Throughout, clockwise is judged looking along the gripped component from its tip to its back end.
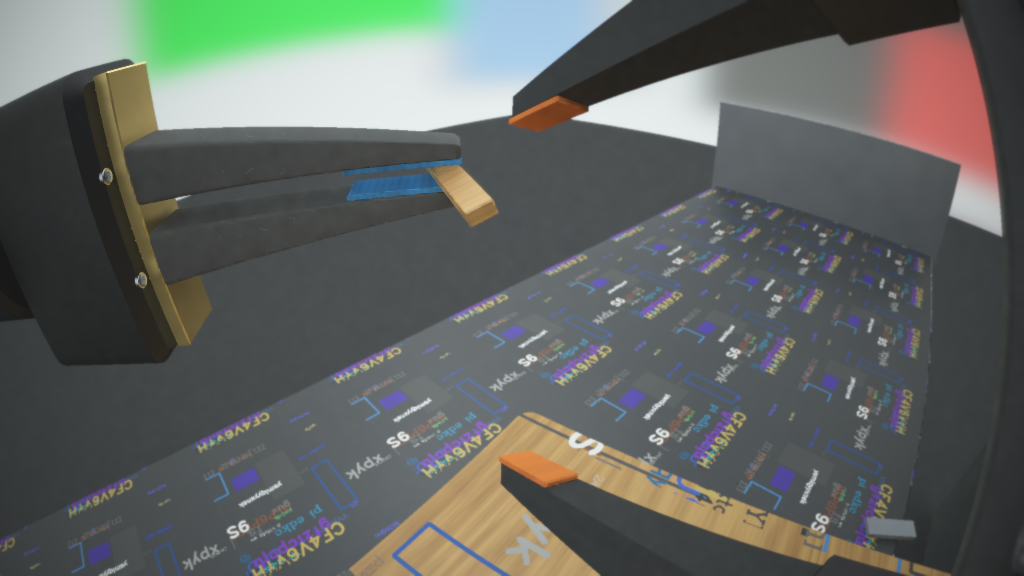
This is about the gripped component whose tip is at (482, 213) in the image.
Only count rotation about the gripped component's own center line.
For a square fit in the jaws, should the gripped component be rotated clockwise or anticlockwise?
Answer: clockwise

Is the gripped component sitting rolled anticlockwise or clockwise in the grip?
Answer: anticlockwise
